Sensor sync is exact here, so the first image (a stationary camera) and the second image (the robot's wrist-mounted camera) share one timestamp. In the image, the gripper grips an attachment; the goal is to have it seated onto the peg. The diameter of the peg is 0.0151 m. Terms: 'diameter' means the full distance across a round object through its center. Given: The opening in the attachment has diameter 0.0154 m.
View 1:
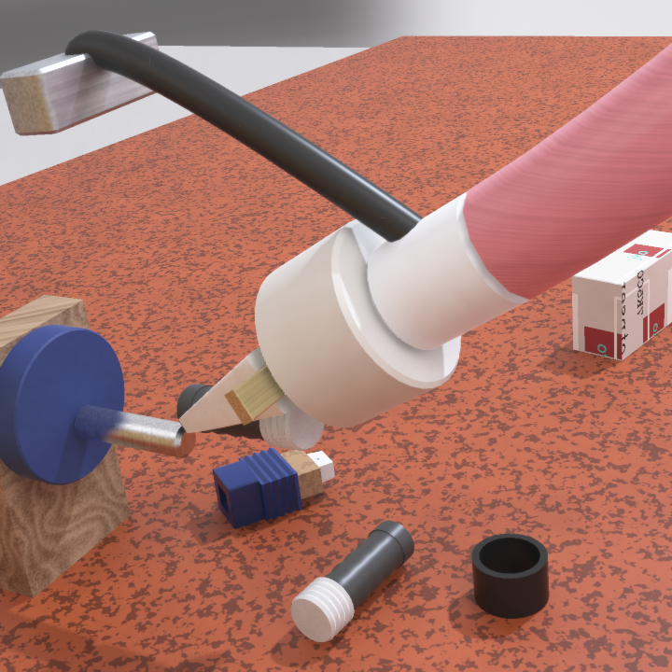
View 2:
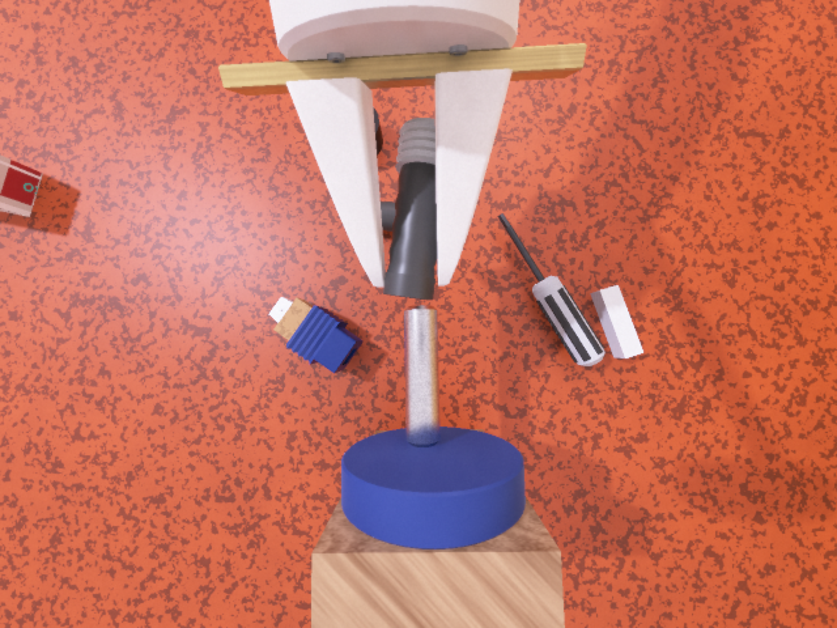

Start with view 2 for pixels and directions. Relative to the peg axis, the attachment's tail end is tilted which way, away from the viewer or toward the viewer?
Toward

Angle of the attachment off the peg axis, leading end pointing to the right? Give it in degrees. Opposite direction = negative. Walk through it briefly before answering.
Leading end at (408, 297)
50 mm back along its center line: (424, 172)
If it were straight, that would be at (406, 178)
The difference has a component of 18.0 px to the right
At about 2.45 px/mm, that's 18.0 / 2.45 = 7.3 mm
Its tail end leans asin(7.3 / 50) = 8° that way, so its leading end points to the left
Answer: -8

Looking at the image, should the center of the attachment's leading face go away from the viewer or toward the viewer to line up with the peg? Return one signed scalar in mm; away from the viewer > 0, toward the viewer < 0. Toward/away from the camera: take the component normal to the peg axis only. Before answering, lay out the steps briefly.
View 2: leading end at (408, 297), peg at (420, 306)
View 1: leading end at (194, 407), peg at (188, 441)
Let g be the gap along the axis, d the offset away from view 2's camera, and s the offset to the right in view 2
s ≈ -5.3 mm
In view 2 it looks 3.8 mm out along the axis: 1.0 g - 0.1 d = 3.8
In view 1 it looks -14.8 mm across the axis (down is positive): 0.8 d + 0.6 s = -14.8
Solving: g = 2.3 mm, d = -14.5 mm
Answer: 14.5
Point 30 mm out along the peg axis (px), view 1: (245, 453)
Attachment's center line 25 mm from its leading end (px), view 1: (235, 412)
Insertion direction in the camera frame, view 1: [-0.87, -0.11, 0.48]
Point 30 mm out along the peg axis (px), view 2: (419, 241)
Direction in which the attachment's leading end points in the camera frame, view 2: [-0.13, 0.99, 0.07]
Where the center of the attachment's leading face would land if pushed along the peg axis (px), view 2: (408, 303)
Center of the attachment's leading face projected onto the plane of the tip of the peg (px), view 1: (189, 406)

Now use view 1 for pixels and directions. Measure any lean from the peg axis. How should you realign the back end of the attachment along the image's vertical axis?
Tilt it down

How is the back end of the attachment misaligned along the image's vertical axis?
Tilted up

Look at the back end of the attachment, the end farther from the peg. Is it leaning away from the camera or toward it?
Toward it

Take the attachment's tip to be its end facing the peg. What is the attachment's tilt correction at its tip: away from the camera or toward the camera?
The tip needs 12° toward the camera.
